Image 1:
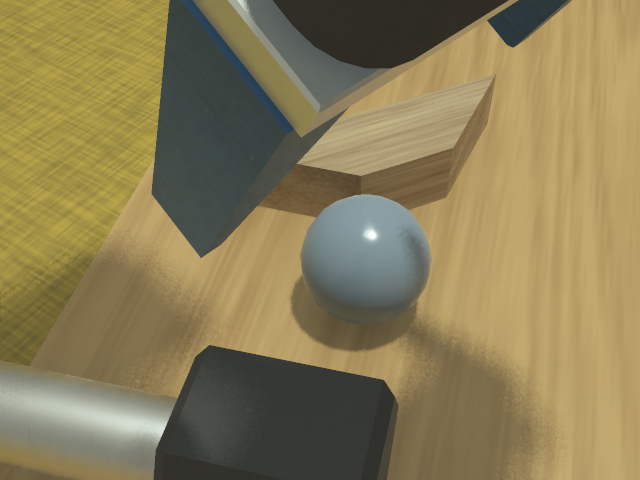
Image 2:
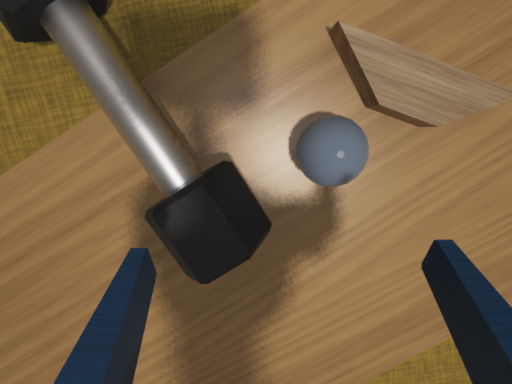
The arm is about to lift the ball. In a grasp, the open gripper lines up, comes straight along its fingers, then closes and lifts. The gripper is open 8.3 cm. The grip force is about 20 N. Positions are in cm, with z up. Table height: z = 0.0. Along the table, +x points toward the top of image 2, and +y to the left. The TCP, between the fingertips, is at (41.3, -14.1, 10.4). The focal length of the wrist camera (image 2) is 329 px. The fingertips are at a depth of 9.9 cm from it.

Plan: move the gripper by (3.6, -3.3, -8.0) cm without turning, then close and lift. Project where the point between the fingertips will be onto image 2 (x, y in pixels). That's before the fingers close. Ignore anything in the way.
(337, 131)

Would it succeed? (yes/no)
yes

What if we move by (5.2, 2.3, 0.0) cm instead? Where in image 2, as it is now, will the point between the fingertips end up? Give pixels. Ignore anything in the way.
(208, 72)

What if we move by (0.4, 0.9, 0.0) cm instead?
(258, 242)

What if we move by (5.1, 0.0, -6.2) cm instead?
(277, 96)

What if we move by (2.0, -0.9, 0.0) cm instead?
(323, 191)
